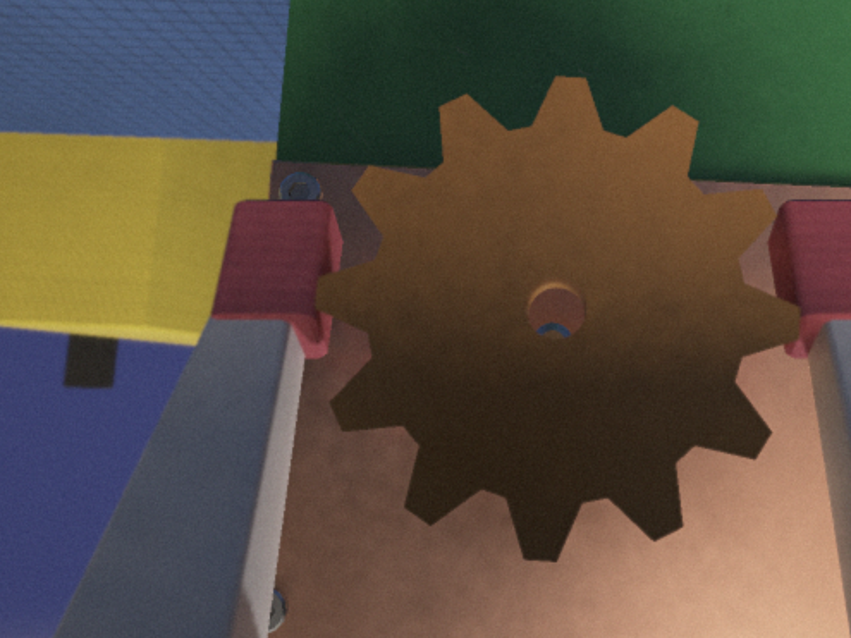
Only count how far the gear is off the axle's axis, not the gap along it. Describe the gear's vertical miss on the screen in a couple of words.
Too far up
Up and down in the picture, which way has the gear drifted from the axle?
Up
